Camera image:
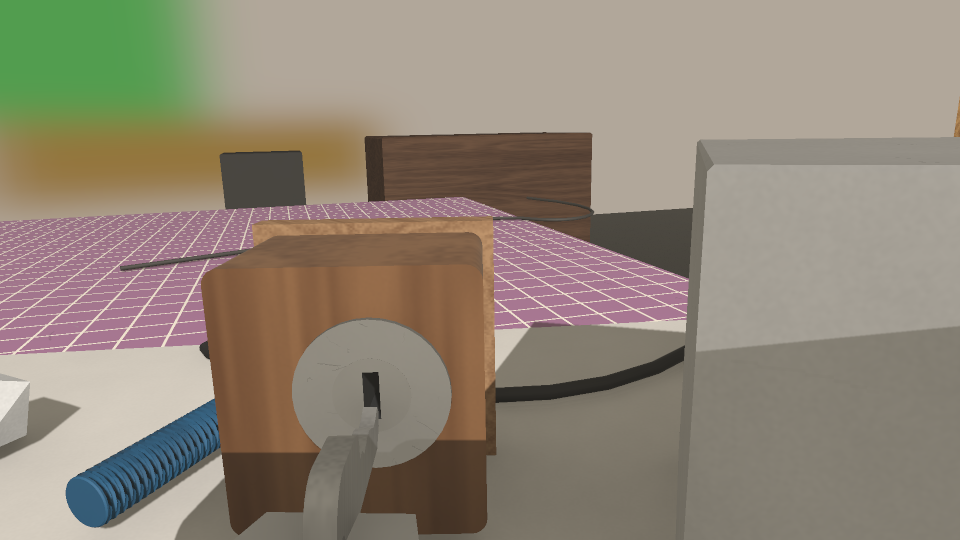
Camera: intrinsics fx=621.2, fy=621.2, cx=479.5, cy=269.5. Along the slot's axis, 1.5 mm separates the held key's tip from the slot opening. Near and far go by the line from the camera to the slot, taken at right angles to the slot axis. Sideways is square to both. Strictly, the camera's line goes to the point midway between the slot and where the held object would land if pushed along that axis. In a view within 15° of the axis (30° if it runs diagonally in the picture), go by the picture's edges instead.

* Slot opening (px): x=371, y=395
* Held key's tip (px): x=371, y=419
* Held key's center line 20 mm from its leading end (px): x=358, y=460
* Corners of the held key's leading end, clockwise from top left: x=365, y=412, x=378, y=412, x=378, y=426, x=365, y=426
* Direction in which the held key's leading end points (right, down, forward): [-0.07, -0.08, 0.99]
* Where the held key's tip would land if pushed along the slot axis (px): x=373, y=416

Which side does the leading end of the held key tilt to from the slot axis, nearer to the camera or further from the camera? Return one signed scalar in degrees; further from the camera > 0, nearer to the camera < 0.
9

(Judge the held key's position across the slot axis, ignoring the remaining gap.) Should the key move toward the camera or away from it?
toward

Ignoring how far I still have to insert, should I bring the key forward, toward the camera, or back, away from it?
I should bring it forward.

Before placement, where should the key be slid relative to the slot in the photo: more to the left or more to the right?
It should be slid more to the left.

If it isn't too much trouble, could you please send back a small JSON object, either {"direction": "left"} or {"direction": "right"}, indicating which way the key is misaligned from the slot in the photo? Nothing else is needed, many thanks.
{"direction": "right"}

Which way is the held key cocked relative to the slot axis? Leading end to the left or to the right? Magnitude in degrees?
0°
